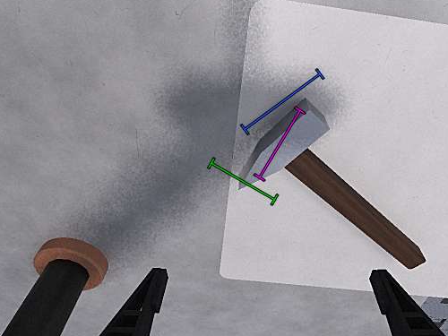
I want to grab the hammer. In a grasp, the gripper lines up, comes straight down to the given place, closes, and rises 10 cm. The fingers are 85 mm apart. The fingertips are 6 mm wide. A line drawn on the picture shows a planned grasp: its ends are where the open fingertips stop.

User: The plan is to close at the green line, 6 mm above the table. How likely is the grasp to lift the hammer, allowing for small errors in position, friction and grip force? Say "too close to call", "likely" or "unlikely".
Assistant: unlikely
